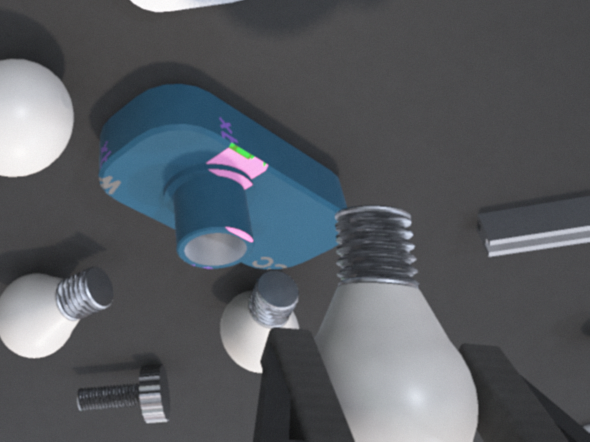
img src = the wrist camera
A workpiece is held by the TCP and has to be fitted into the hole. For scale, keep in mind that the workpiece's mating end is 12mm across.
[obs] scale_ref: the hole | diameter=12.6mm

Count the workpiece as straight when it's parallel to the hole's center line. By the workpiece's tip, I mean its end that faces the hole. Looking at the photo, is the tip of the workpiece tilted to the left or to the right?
To the right.
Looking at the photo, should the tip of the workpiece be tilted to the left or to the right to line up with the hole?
To the left.
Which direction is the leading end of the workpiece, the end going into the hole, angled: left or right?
right
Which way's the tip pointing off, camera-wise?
Toward the camera.
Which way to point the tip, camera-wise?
Away from the camera.
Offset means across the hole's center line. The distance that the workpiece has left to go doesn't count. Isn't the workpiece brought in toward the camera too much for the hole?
Yes
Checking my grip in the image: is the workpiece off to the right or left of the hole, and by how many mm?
Right, 28.6 mm
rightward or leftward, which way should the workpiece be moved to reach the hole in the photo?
leftward
